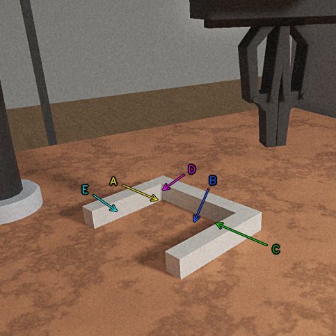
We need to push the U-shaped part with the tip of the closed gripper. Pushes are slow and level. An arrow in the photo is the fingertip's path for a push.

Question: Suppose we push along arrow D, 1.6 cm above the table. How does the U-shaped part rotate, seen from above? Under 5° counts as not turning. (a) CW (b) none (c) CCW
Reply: c
